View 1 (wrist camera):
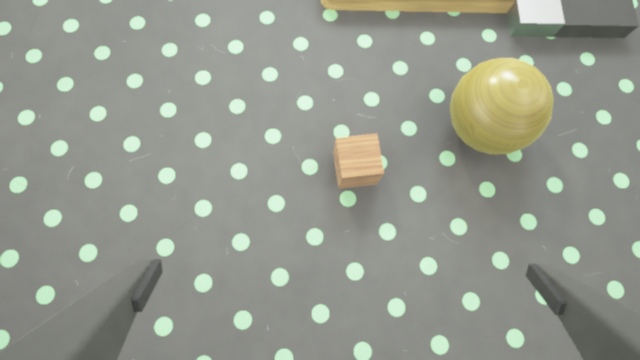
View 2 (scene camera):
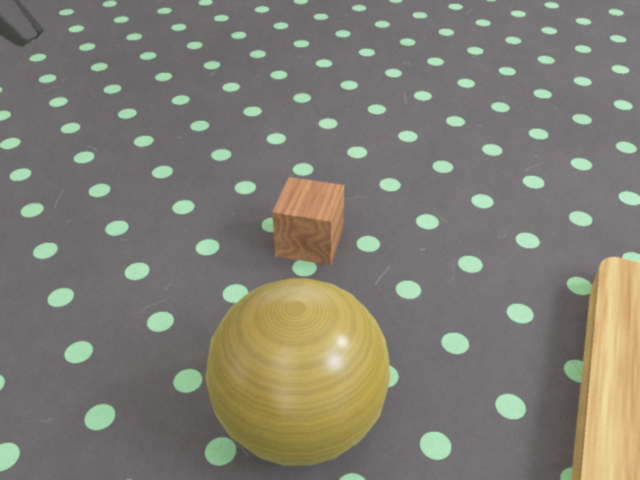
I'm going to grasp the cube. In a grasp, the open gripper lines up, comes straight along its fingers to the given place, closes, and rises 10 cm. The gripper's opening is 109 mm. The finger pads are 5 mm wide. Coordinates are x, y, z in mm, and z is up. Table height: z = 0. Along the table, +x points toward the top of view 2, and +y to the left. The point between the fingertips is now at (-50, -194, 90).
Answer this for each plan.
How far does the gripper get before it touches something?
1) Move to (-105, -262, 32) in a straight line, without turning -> About 88 mm
